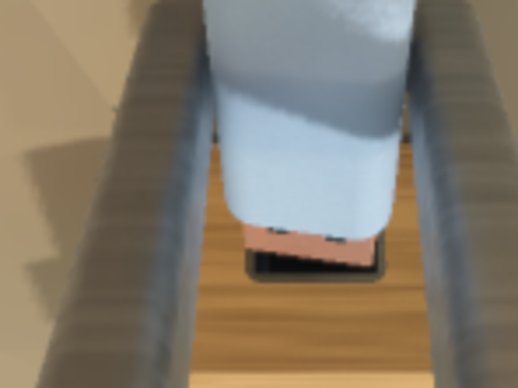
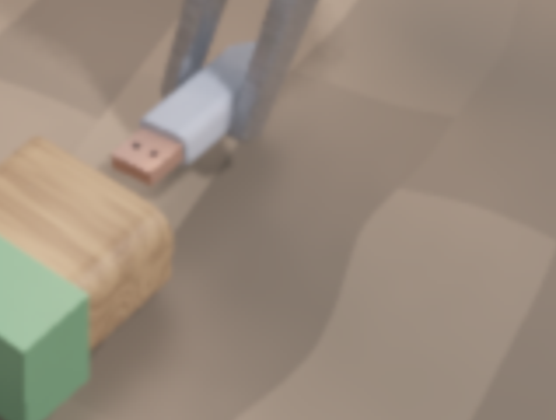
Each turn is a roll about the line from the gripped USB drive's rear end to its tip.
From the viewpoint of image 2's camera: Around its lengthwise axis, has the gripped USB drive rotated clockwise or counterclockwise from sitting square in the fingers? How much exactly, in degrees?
Counterclockwise, 9 degrees
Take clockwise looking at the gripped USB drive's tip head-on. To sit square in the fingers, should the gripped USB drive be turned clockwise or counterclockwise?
Clockwise
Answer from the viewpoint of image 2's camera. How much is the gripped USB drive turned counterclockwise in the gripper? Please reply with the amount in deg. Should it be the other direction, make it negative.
9
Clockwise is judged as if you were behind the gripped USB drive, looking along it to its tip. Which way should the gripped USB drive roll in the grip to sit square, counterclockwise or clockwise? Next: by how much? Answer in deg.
Counterclockwise, 9 degrees
